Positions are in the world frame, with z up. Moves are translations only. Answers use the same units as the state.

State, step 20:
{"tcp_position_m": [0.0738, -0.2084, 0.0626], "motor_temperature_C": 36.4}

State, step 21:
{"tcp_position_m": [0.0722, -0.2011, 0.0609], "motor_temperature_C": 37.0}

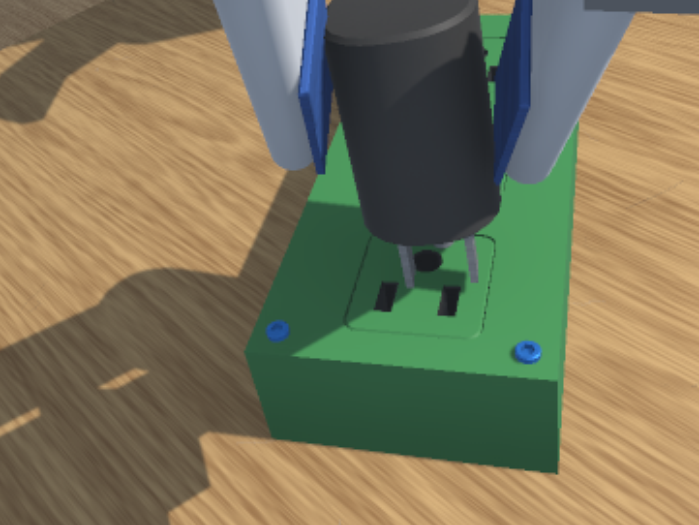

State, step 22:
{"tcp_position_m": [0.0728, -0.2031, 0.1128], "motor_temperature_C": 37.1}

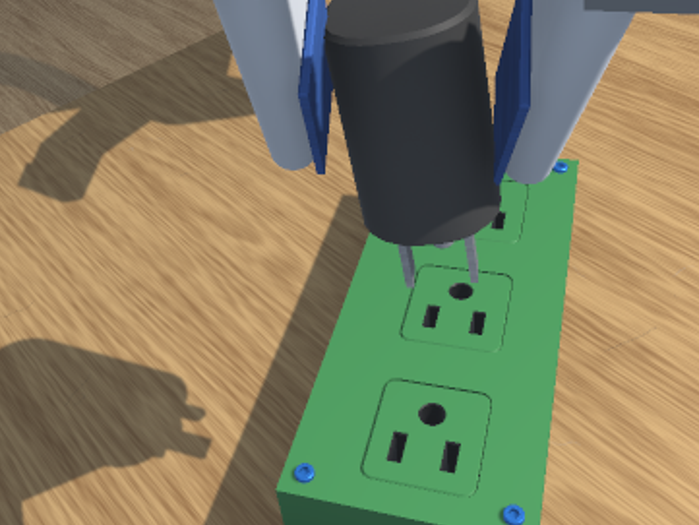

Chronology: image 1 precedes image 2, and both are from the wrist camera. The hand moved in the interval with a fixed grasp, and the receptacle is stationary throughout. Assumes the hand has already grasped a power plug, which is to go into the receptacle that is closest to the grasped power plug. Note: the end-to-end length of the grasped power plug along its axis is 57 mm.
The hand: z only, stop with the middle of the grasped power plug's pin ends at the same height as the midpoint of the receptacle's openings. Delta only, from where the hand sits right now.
[0.0000, 0.0000, -0.0542]
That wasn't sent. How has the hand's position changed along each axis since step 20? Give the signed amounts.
[-0.0010, 0.0053, 0.0502]
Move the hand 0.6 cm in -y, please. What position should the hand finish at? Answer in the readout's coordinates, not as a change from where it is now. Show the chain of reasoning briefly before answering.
Now at [0.0728, -0.2031, 0.1128]
Move by [0.0000, -0.0060, 0.0000]
x: 0.0728 + 0.0000 = 0.0728
y: -0.2031 - 0.0060 = -0.2091
z: 0.1128 + 0.0000 = 0.1128
=> [0.0728, -0.2091, 0.1128]
